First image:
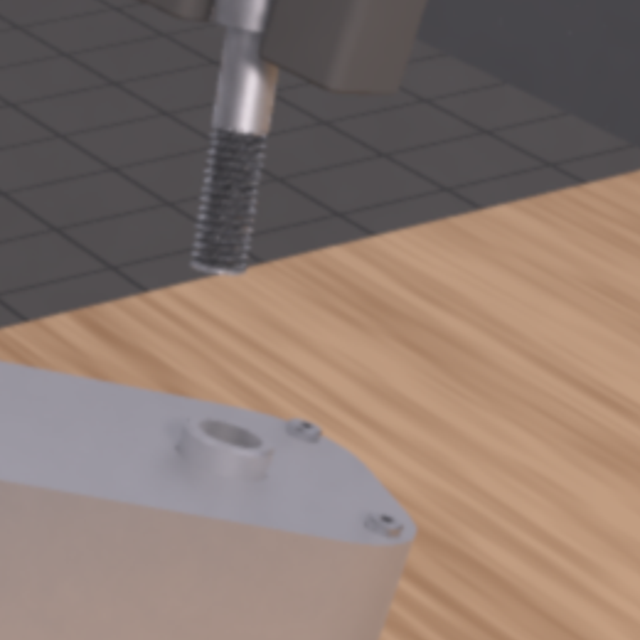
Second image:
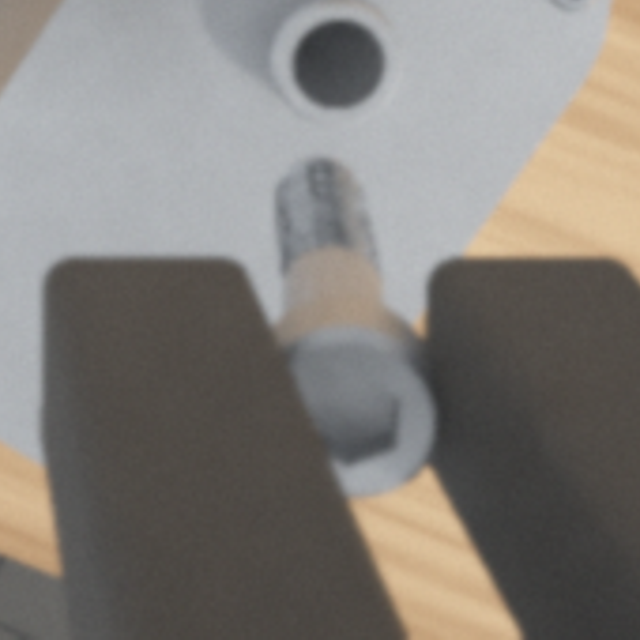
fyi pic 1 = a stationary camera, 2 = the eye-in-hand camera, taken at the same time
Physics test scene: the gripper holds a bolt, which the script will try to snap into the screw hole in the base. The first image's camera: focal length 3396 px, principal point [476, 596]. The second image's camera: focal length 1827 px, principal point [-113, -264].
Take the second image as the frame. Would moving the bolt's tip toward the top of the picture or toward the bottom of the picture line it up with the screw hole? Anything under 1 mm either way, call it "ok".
up
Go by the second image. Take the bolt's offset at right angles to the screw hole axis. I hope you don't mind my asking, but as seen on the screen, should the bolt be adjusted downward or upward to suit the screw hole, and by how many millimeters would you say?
Upward, 3.8 mm
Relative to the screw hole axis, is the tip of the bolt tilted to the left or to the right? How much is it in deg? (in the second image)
10° right
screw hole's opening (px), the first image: [230, 434]
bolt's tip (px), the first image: [217, 269]
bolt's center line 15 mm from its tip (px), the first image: [240, 125]
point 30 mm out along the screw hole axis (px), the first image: [316, 166]
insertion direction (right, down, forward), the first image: [-0.32, 0.90, 0.31]
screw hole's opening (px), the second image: [338, 64]
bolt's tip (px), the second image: [319, 197]
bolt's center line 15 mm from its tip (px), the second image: [333, 296]
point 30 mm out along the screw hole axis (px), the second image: [464, 223]
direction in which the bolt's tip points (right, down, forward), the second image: [0.18, -0.14, 0.97]
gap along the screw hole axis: 16.5 mm
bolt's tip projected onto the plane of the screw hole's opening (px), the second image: [267, 113]
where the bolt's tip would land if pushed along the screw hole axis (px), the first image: [171, 415]
